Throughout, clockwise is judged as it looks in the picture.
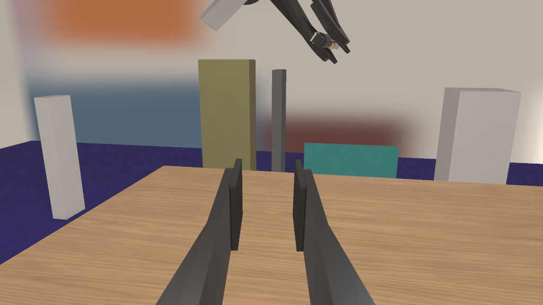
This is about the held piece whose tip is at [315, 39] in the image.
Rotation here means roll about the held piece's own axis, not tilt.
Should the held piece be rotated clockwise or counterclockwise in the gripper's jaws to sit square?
clockwise
